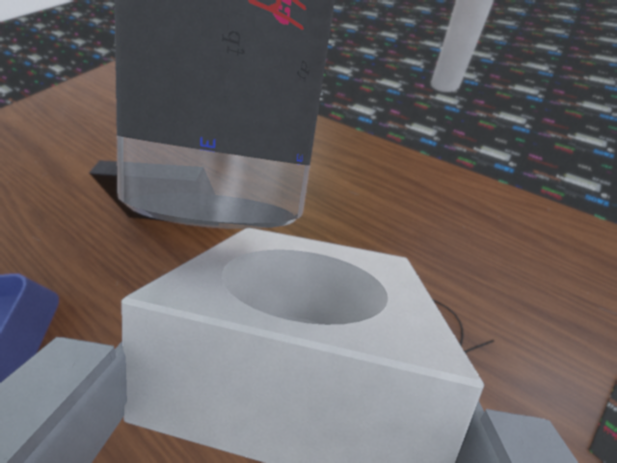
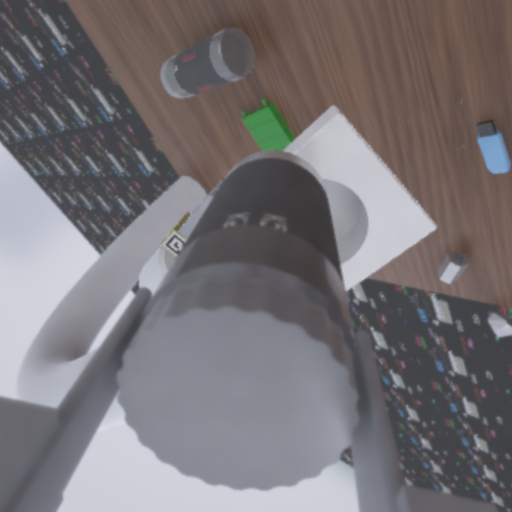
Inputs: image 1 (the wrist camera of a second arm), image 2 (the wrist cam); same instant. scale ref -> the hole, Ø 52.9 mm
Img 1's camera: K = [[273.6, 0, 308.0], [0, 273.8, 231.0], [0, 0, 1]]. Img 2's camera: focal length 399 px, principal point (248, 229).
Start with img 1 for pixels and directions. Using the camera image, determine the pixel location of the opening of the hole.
(306, 277)
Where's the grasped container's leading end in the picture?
(219, 207)
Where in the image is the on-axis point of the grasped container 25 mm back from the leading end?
(225, 122)
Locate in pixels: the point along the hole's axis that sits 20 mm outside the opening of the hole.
(315, 217)
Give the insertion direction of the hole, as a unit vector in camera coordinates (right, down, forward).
[-0.15, 0.96, 0.24]
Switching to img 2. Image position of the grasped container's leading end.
(273, 202)
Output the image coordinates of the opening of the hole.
(318, 226)
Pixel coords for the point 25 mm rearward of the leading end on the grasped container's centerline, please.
(269, 222)
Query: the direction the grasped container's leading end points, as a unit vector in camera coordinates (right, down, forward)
[0.12, -0.40, 0.91]
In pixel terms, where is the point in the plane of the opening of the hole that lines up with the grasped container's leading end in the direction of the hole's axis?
(275, 190)
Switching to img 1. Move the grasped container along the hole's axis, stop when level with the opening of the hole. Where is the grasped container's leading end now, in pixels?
(215, 262)
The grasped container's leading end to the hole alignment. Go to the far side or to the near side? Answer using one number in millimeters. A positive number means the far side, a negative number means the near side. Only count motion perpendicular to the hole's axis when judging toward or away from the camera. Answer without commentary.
-4.9
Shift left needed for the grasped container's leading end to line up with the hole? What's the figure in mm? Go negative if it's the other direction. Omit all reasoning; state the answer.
-29.8
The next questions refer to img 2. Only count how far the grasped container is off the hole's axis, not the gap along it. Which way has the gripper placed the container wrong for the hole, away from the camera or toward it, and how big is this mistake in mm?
Toward the camera, 19.5 mm.
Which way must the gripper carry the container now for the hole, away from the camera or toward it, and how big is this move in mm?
Away from the camera, 19.5 mm.
